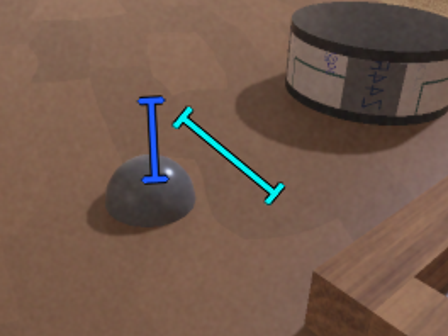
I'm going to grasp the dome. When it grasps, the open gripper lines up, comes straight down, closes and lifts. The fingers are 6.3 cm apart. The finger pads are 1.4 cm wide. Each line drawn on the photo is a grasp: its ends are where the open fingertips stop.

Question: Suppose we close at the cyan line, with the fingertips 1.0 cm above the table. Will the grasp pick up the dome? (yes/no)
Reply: no
